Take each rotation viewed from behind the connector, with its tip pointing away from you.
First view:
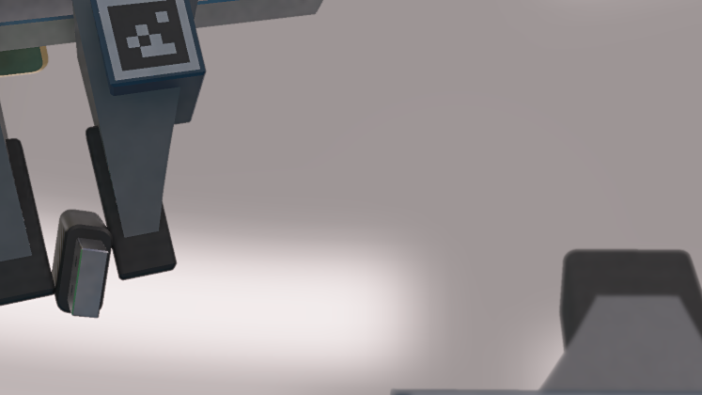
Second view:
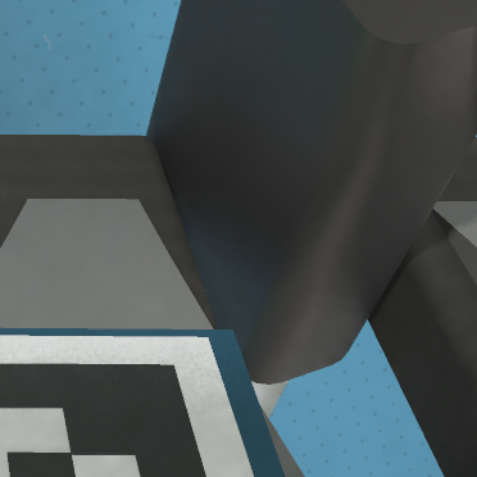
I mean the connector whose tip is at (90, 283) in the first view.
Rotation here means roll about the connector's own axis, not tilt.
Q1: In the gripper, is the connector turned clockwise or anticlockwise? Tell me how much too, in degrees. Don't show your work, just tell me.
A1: anticlockwise, 20°
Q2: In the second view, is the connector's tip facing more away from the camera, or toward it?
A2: away
